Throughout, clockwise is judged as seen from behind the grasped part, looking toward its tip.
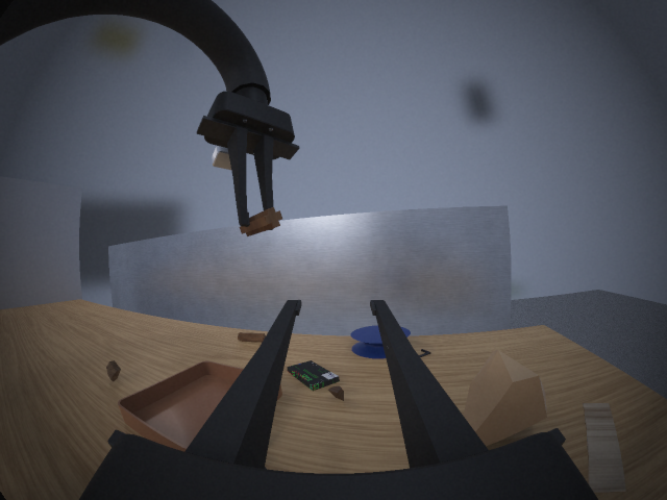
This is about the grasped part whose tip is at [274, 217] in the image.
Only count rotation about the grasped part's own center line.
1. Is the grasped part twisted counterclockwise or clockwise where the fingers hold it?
clockwise

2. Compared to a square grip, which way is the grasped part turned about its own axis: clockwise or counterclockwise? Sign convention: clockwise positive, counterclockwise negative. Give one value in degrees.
26

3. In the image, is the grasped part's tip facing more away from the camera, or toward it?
toward
